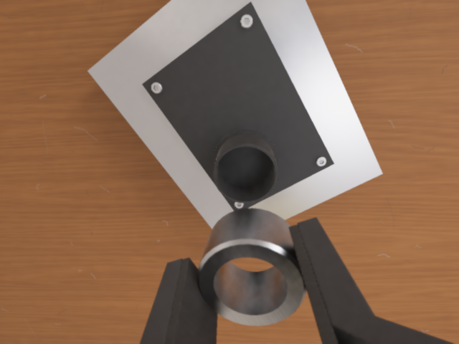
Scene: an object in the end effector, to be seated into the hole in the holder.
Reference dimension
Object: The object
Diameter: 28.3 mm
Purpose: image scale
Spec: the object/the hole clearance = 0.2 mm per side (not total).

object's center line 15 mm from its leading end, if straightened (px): [254, 286]
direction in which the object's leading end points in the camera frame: [0.13, -0.34, 0.93]
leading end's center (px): [252, 247]
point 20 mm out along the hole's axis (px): [245, 195]
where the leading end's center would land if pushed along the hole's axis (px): [249, 184]

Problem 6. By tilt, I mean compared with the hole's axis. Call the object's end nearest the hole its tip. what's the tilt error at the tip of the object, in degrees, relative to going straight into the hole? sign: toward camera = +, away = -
-3°

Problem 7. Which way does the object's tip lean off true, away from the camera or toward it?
Away
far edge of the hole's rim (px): [246, 201]
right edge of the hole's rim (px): [275, 174]

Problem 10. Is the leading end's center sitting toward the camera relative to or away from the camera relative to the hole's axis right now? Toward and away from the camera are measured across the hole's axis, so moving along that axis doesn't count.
away

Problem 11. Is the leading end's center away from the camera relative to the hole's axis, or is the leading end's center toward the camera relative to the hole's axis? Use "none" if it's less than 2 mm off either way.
away
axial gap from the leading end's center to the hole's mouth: 45 mm
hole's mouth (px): [245, 175]
